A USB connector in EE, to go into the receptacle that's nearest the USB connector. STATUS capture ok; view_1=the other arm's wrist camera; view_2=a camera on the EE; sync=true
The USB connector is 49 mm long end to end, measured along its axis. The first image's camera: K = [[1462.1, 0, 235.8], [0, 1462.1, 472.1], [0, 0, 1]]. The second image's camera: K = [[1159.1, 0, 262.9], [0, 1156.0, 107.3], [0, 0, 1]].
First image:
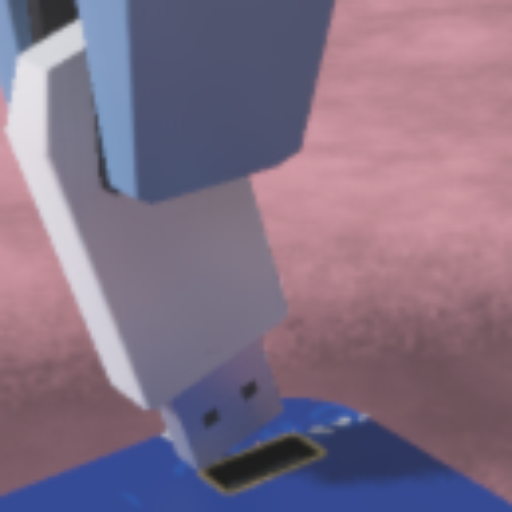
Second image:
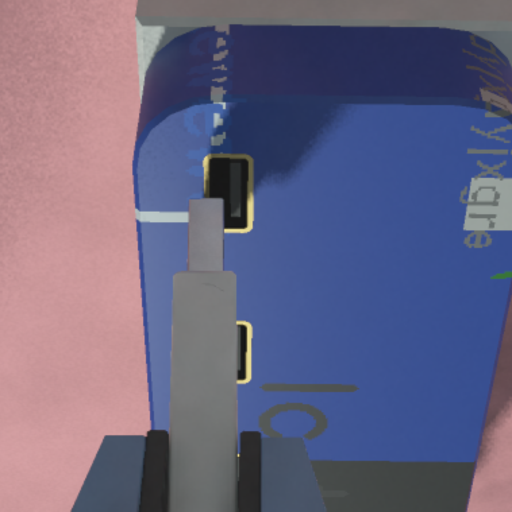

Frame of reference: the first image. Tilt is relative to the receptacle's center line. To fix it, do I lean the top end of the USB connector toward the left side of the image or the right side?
Right side
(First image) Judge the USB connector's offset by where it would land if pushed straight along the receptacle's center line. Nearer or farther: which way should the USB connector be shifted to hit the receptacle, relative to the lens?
Nearer
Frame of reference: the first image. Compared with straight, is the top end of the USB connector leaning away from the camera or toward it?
Toward
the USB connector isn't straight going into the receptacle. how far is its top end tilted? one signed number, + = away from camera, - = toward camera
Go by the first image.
-12°
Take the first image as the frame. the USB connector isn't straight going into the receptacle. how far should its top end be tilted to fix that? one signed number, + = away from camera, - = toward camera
+12°
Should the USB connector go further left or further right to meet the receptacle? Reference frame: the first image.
right
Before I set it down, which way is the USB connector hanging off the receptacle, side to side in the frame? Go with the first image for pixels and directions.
Left
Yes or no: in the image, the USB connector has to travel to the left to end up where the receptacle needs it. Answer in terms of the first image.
No
